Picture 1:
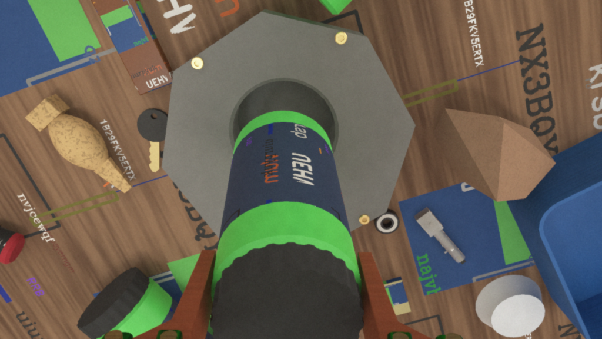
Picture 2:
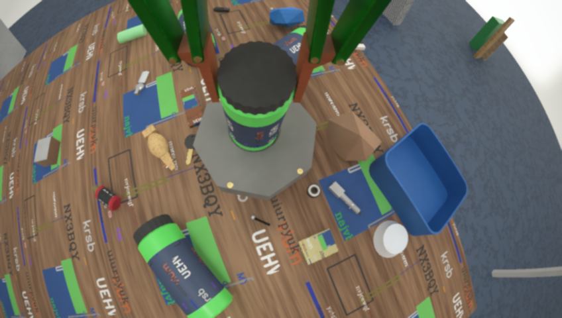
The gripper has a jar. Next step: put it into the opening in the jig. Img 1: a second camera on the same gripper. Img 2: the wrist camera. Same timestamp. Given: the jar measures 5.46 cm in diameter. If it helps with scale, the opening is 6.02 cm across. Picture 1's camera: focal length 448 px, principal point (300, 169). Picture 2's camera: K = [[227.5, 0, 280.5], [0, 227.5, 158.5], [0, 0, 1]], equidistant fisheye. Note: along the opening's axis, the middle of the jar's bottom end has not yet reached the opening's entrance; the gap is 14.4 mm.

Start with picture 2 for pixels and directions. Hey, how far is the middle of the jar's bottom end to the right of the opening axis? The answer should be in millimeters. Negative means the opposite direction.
-0.6
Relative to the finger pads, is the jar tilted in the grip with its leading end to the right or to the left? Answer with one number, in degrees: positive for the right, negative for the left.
-2
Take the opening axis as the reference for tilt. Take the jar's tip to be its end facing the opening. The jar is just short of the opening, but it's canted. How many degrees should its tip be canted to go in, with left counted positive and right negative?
-2°
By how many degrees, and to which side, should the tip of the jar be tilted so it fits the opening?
2° to the right
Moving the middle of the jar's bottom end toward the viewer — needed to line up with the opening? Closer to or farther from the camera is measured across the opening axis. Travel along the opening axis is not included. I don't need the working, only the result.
no
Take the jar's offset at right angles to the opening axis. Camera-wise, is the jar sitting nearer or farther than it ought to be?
nearer
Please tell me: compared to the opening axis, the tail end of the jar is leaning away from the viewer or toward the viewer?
toward
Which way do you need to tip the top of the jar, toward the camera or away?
away
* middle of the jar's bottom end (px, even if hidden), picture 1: (283, 154)
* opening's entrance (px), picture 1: (284, 132)
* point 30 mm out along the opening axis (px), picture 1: (283, 150)
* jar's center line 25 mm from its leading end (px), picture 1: (283, 177)
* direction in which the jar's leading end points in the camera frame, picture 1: [-0.05, -0.52, 0.85]
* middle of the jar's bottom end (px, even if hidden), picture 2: (253, 127)
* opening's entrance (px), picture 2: (254, 127)
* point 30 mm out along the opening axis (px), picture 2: (254, 114)
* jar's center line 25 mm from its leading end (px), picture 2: (254, 119)
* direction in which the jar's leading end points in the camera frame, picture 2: [-0.13, 0.17, 0.98]
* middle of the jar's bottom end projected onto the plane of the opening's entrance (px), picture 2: (254, 132)
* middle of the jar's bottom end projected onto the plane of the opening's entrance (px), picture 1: (283, 145)
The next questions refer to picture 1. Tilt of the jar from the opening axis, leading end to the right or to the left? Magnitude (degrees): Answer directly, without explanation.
left, 2°
